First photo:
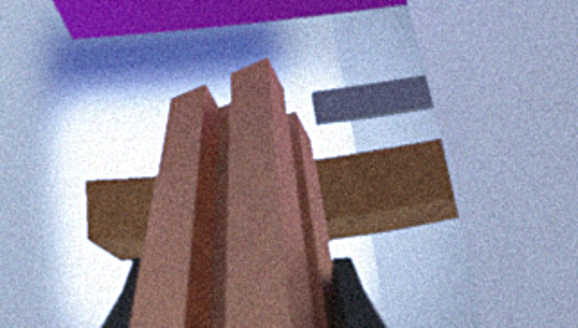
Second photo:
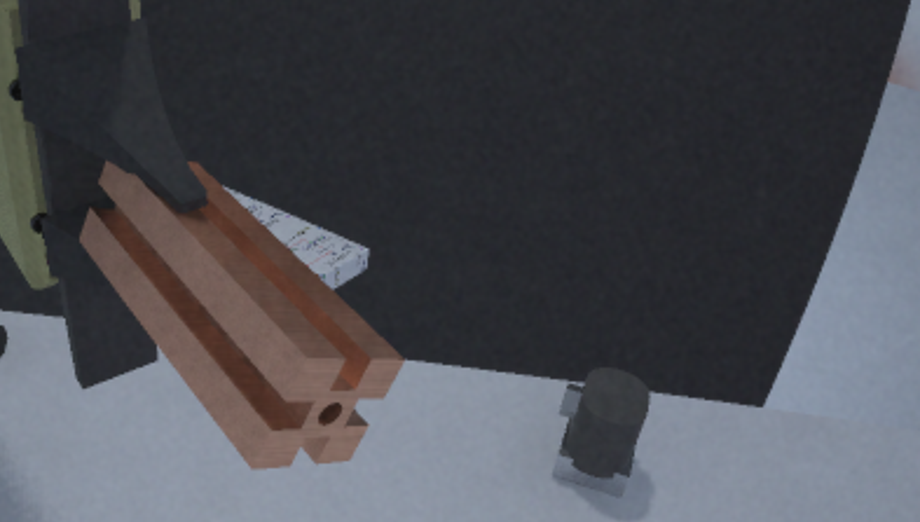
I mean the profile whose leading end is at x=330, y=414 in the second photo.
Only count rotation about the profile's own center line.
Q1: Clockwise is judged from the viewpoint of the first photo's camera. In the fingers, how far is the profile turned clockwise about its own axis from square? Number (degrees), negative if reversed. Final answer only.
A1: -26

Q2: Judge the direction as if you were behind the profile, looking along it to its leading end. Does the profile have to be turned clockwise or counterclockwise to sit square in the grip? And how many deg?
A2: 26 degrees clockwise

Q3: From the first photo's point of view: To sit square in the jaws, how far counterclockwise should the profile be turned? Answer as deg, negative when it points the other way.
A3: -26
